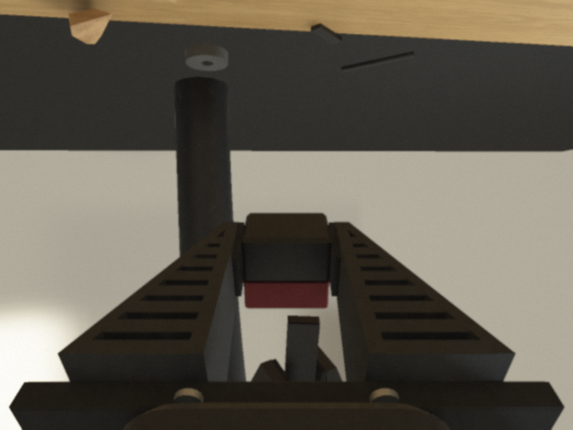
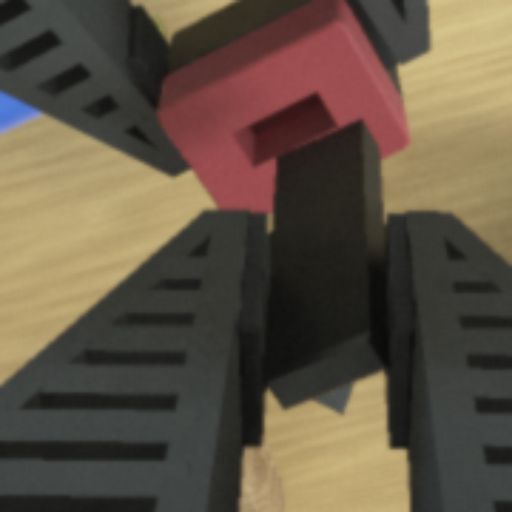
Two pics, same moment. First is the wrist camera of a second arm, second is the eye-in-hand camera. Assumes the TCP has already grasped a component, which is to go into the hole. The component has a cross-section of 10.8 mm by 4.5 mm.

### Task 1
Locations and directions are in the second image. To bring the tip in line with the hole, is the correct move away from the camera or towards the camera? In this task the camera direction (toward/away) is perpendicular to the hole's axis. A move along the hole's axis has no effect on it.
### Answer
away
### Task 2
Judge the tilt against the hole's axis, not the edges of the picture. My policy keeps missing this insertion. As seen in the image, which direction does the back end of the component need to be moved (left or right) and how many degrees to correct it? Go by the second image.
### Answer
Right, 2 degrees
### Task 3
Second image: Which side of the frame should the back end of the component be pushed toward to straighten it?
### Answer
Right
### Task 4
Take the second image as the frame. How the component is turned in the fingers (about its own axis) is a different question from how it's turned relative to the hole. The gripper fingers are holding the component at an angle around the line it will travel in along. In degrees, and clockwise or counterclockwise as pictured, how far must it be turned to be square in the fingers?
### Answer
29 degrees, clockwise
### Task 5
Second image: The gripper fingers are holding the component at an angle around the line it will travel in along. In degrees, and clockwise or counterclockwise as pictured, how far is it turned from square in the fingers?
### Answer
29 degrees, counterclockwise
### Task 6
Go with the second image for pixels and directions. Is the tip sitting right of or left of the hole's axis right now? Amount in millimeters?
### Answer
right, 5.0 mm
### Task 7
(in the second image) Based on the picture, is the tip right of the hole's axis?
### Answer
yes
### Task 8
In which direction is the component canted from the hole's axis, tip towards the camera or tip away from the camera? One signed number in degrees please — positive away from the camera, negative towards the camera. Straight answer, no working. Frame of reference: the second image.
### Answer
-1
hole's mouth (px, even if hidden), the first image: (286, 290)
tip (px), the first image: (303, 319)
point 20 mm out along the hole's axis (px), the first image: (286, 339)
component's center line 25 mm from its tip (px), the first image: (299, 374)
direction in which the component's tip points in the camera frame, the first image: [0.04, -0.91, -0.42]
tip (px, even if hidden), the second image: (328, 150)
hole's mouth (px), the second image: (285, 130)
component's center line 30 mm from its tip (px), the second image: (326, 313)
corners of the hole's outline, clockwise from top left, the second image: (231, 134), (317, 91), (338, 126), (253, 168)
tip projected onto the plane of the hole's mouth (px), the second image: (325, 106)
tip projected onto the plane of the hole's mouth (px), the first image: (304, 291)
